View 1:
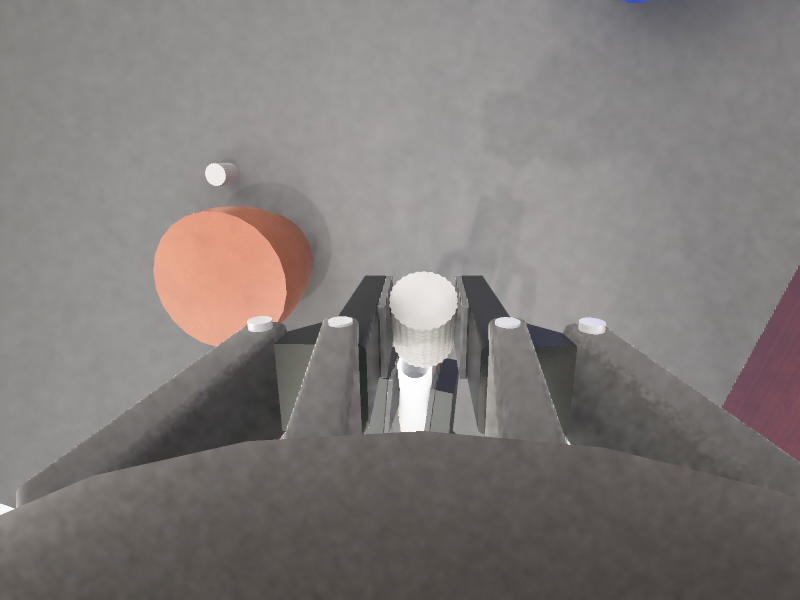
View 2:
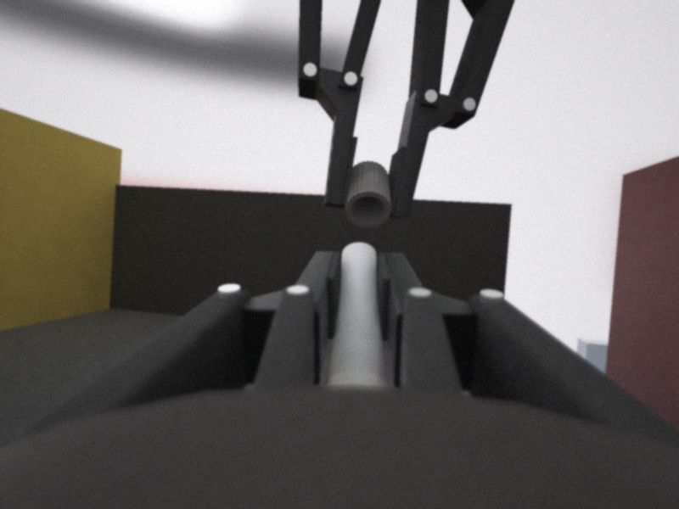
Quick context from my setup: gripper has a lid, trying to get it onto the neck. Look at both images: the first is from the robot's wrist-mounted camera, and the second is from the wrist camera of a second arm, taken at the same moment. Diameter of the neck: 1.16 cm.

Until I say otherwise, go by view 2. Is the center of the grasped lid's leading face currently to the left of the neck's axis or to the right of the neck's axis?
Right

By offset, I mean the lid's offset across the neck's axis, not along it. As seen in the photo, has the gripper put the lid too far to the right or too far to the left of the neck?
It has put it too far to the right.

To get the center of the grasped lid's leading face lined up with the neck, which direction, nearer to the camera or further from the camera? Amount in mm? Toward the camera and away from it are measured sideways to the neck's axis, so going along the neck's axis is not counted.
Further, 1.7 mm

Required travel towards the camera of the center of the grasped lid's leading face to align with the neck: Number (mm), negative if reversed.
-1.7
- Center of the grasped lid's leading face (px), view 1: [423, 340]
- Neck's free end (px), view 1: [414, 365]
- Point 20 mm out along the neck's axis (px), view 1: [414, 337]
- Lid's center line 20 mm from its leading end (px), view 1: [423, 303]
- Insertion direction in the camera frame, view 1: [0.04, 0.53, 0.85]
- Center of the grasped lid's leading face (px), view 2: [368, 210]
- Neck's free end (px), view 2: [359, 254]
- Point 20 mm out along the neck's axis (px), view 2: [359, 218]
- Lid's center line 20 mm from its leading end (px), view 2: [368, 181]
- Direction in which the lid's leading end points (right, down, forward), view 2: [-0.05, 0.68, -0.73]
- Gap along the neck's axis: 22.9 mm
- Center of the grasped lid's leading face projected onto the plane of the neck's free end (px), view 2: [368, 251]
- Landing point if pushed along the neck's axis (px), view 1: [423, 371]
